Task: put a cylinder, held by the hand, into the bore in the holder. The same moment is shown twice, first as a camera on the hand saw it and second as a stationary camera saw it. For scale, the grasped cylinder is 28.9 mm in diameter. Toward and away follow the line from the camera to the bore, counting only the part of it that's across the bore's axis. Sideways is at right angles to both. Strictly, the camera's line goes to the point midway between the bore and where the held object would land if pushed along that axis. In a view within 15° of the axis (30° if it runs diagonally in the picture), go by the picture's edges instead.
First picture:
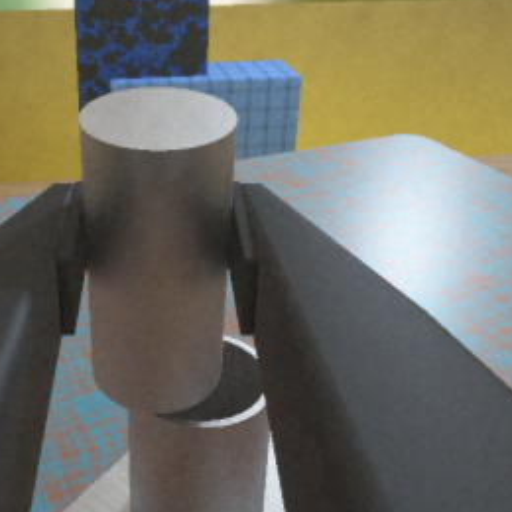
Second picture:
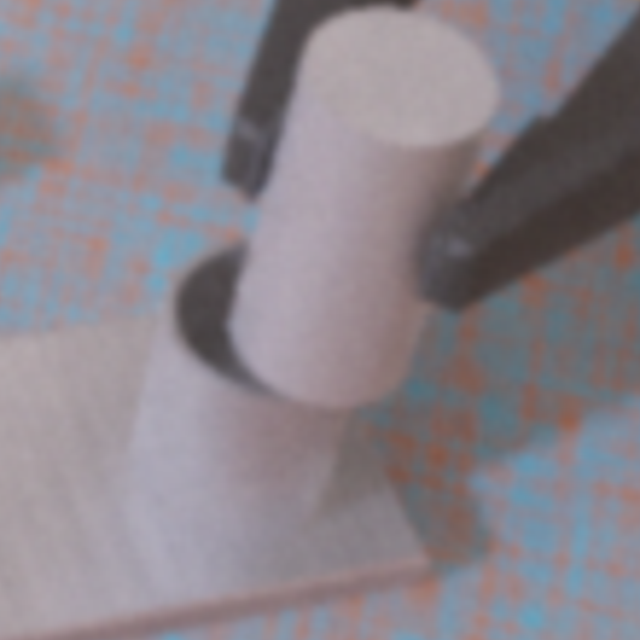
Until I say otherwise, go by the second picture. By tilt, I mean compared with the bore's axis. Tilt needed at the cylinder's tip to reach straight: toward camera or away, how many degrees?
Away, 4°

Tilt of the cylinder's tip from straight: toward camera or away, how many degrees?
Toward, 4°

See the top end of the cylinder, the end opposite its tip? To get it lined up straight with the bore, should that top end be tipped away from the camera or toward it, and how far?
Toward the camera, 4 degrees.

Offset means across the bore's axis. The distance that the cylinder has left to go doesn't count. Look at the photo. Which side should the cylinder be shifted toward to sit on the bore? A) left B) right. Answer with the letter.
A

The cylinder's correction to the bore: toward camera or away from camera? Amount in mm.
Away from camera, 3.3 mm.
